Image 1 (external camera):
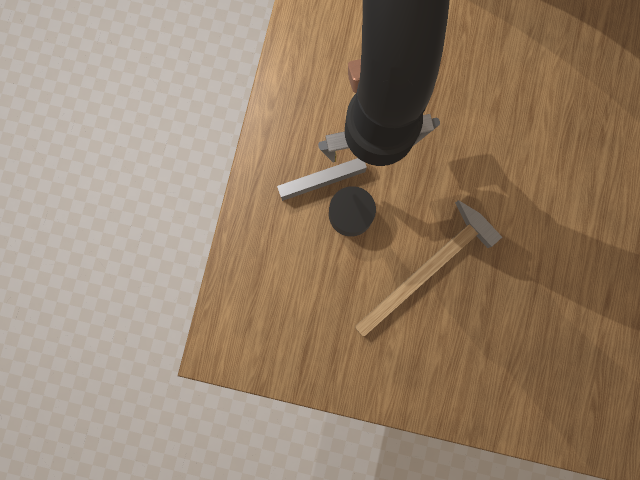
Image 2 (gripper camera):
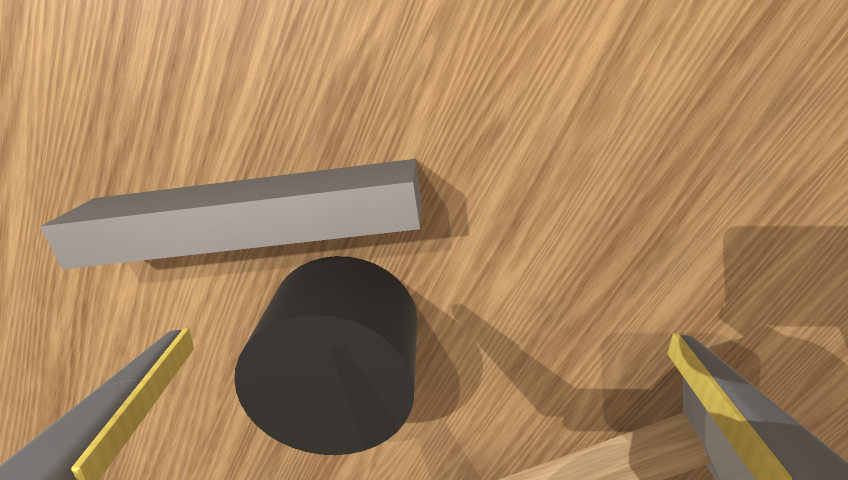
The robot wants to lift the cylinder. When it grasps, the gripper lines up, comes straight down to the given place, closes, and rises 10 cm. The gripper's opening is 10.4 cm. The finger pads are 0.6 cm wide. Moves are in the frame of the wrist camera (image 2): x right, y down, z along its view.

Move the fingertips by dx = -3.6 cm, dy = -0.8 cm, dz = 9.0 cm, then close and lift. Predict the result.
It slips out as the fingers close.
